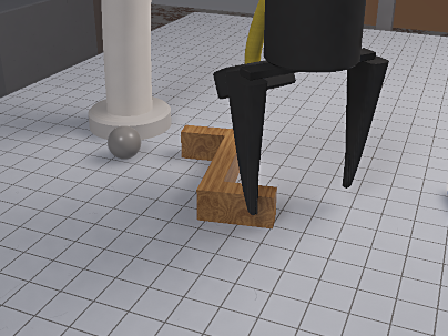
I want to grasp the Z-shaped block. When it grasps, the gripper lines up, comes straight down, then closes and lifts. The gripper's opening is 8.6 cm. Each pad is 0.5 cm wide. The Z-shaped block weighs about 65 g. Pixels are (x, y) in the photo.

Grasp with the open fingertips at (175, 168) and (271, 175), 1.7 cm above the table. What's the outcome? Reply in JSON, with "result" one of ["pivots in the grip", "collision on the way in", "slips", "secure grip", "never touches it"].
{"result": "secure grip"}
